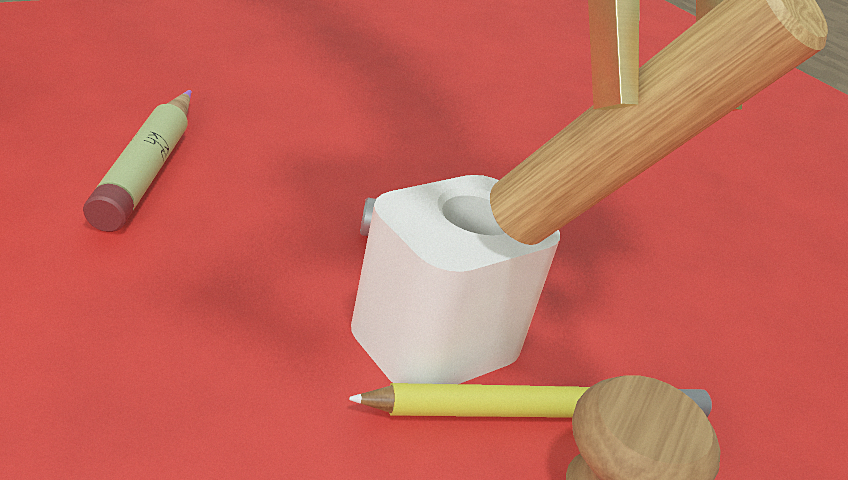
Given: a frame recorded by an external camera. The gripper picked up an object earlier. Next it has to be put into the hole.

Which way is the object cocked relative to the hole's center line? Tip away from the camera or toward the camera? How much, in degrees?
Away, 14°
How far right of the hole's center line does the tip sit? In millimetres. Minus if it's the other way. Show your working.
Tip at (515, 214), hole at (478, 210)
Gap along the axis ≈ 9.3 mm
Pushed straight in, it lands at (507, 239)
Its miss has a component of 35.7 px right
Scale that way ≈ 3.14 px/mm
Offset = 35.7 / 3.14 = 11.4 mm
Answer: 11.4
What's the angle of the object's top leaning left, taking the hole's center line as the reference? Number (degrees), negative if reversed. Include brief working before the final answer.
Tip at (515, 214)
50 mm back along its center line: (633, 127)
If it were straight, that would be at (560, 65)
The difference has a component of 85.6 px right
At about 3.73 px/mm, that's 85.6 / 3.73 = 22.9 mm
Its top leans asin(22.9 / 50) = 27° that way, so its tip points left
Answer: -27
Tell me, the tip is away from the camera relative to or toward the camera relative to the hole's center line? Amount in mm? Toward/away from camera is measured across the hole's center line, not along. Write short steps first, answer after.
Tip at (515, 214), hole at (478, 210)
Gap along the axis ≈ 9.3 mm
Pushed straight in, it lands at (507, 239)
Its miss has a component of 19.7 px toward the camera
Scale that way ≈ 1.67 px/mm
Offset = 19.7 / 1.67 = 11.8 mm
Answer: Toward, 11.8 mm
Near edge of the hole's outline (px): (472, 228)
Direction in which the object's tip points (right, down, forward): [-0.56, 0.45, 0.70]
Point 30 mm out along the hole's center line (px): (501, 129)
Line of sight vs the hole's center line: 59°
